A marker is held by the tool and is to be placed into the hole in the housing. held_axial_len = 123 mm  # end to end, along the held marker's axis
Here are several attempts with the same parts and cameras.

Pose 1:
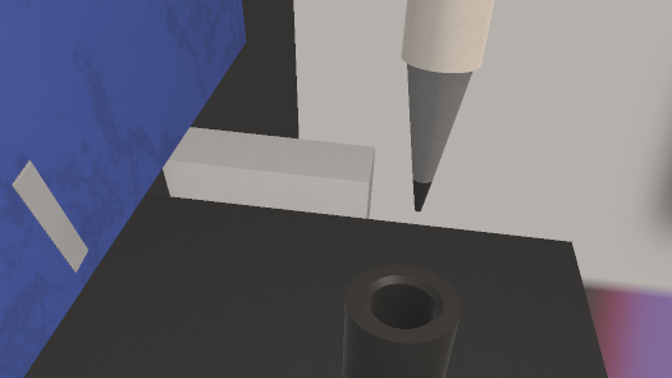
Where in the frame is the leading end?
[417, 209]

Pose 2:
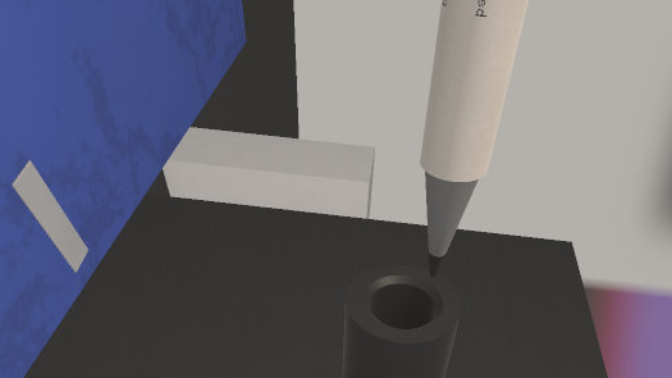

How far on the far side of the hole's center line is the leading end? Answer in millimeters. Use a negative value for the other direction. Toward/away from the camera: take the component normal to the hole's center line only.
5.0

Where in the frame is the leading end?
[432, 275]

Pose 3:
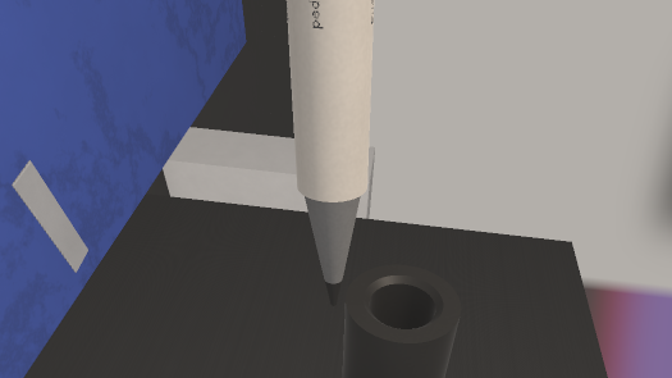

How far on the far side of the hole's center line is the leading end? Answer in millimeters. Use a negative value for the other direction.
-6.0

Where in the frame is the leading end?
[333, 304]

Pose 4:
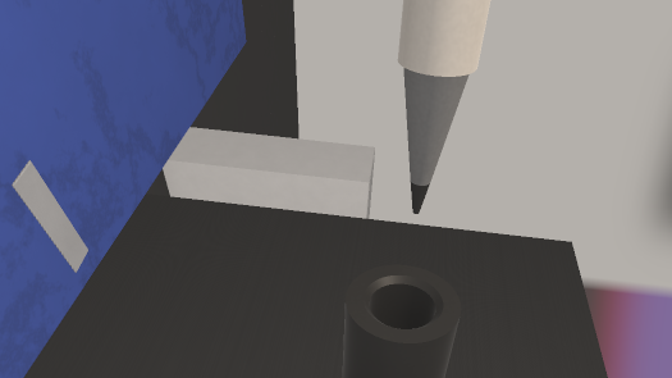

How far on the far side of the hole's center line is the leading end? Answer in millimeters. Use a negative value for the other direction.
0.0

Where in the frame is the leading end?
[415, 212]

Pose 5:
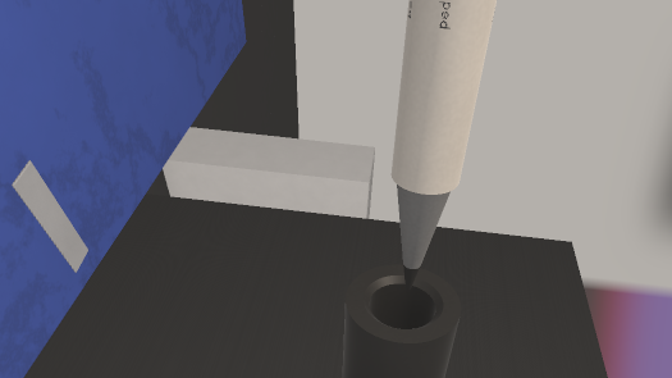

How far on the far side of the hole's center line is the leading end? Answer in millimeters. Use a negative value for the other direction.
0.8

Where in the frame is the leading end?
[408, 287]

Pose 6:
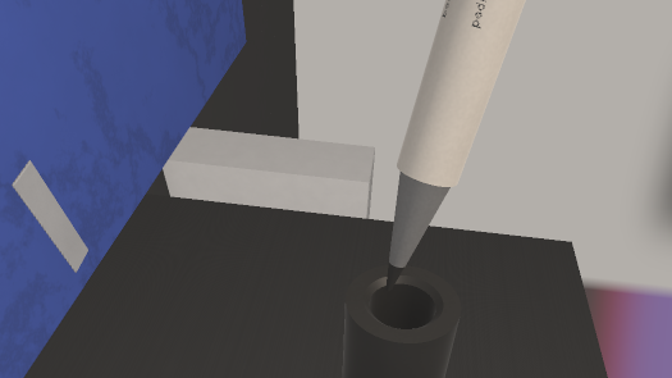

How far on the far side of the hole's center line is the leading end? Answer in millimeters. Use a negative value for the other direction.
1.5

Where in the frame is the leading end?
[388, 289]

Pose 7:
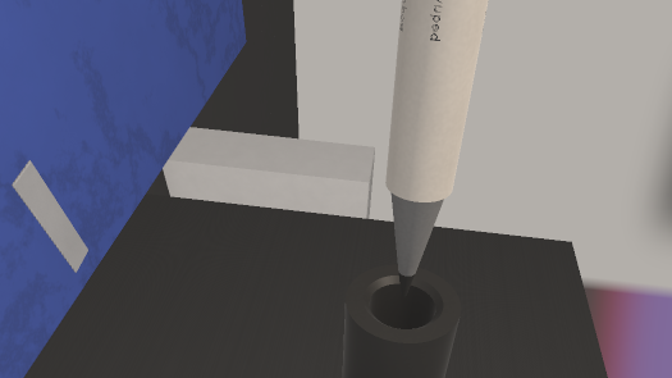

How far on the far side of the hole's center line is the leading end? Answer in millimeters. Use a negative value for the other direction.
0.6

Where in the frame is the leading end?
[403, 294]

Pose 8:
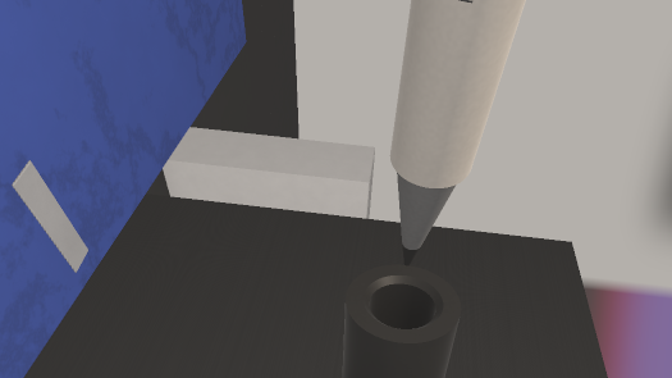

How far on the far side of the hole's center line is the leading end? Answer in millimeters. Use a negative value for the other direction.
-4.9

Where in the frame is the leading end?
[407, 263]
